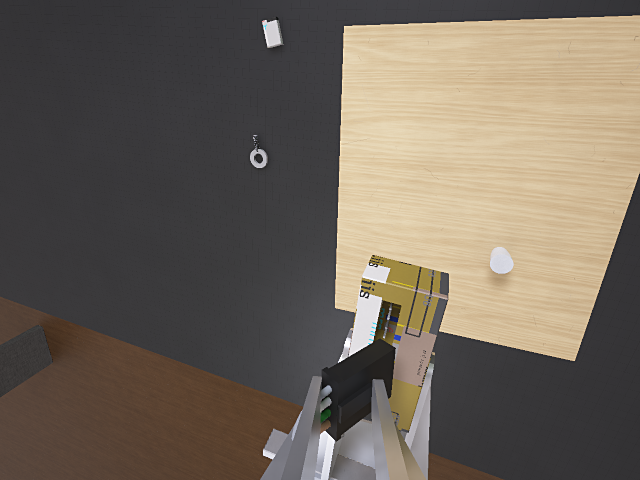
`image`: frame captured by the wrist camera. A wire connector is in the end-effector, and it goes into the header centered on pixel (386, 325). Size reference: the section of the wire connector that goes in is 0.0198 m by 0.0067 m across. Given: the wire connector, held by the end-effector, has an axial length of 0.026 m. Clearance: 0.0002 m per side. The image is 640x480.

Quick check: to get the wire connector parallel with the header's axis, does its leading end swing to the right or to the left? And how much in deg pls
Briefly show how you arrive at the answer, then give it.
Leading end at [386, 367]
20 mm back along its center line: [343, 396]
If it were straight, that would be at [374, 414]
The difference has a component of 35.5 px to the left
At about 3.47 px/mm, that's 35.5 / 3.47 = 10.2 mm
Its tail end leans asin(10.2 / 20) = 31° that way, so its leading end points to the right
Answer: left, 31°
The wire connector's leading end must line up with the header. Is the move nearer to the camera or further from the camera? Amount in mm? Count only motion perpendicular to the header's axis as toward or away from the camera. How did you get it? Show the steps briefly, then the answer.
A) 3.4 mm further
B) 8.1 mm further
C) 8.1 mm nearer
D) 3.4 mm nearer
Leading end at [386, 367], header at [386, 325]
Gap along the axis ≈ 11.1 mm
Pushed straight in, it lands at [391, 346]
Its miss has a component of 18.2 px further from the camera
Scale that way ≈ 2.25 px/mm
Offset = 18.2 / 2.25 = 8.1 mm
Answer: C
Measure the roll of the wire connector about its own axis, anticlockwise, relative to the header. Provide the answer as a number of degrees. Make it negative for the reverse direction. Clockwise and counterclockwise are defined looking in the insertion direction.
7
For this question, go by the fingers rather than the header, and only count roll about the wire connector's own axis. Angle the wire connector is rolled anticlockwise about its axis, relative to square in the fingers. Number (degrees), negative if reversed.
-2
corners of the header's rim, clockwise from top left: [381, 299], [401, 305], [390, 350], [372, 344]
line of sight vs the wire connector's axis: 51°
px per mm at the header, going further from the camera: 2.3
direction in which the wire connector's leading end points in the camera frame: [0.75, -0.20, 0.63]
